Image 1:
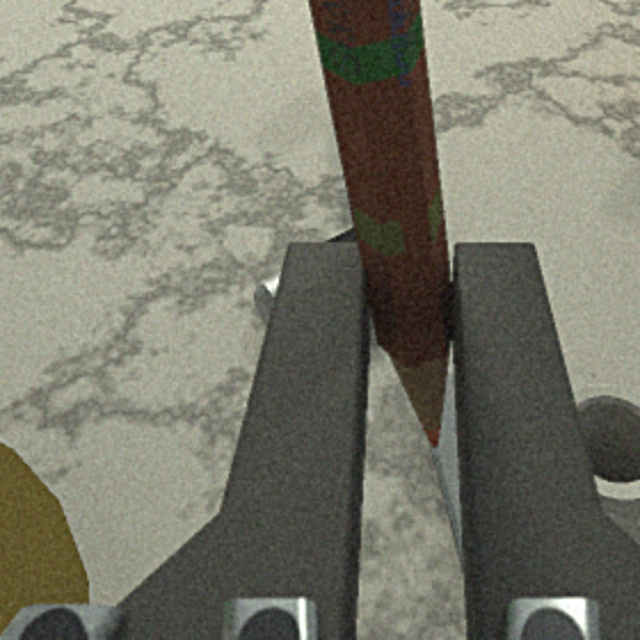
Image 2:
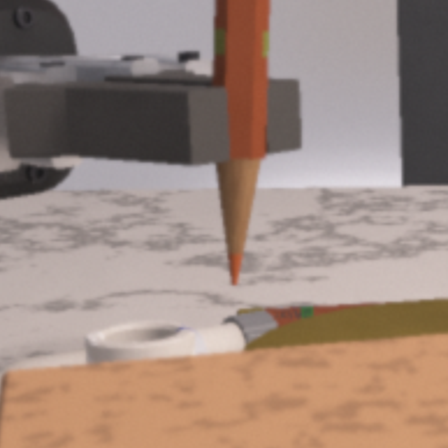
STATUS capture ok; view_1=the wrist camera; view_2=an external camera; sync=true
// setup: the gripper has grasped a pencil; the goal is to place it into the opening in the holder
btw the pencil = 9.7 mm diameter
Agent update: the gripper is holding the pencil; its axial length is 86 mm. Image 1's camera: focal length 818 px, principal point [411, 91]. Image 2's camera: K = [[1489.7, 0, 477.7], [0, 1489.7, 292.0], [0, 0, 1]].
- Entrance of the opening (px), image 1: [613, 438]
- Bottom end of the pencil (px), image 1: [434, 444]
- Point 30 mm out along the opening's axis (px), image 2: [127, 154]

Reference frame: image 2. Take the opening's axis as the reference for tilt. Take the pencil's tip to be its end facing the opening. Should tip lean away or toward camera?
away

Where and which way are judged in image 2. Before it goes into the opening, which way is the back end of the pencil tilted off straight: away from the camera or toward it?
The back end is tilted 4° away from the camera.
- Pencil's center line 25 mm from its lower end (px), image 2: [238, 146]
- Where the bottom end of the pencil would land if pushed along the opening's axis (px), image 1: [434, 457]
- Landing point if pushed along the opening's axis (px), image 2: [235, 302]
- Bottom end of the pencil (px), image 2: [234, 284]
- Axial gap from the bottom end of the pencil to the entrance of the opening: 3.2 mm
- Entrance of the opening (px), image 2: [139, 332]

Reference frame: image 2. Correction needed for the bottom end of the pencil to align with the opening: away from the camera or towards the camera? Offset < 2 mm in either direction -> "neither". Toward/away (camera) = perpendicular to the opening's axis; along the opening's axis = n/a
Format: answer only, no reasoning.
Towards

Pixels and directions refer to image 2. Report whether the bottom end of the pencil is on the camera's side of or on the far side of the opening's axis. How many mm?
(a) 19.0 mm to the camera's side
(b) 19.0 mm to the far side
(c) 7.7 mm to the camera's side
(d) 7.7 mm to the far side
b

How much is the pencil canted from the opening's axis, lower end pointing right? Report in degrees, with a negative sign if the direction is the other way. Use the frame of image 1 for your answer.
6

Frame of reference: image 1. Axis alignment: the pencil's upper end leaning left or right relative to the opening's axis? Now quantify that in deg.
6 deg left
